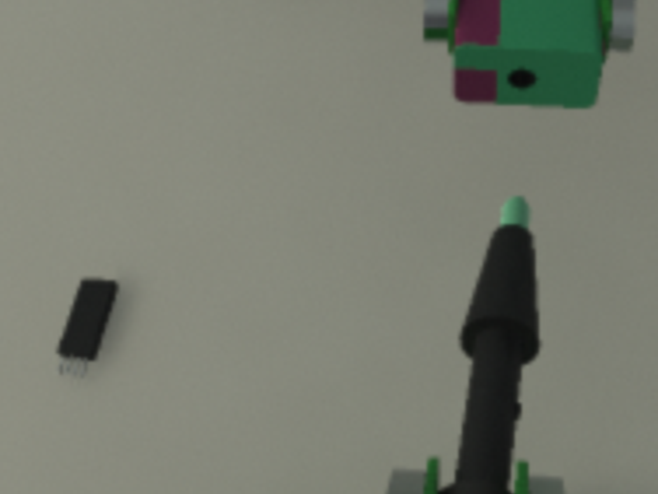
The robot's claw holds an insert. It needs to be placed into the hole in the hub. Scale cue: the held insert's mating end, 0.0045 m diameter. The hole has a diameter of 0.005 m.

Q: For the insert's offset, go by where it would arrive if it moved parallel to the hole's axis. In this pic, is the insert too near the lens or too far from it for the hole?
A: Too far
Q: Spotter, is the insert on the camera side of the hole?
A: No
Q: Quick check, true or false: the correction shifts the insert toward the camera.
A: True
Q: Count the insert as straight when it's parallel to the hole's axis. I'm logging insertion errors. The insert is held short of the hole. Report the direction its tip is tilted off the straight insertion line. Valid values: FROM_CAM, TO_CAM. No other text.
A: FROM_CAM
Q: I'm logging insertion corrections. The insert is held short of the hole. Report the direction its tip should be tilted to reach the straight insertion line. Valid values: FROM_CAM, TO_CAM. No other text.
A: TO_CAM
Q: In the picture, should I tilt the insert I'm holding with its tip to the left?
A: Yes
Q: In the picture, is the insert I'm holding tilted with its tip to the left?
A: No
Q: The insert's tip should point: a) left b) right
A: a
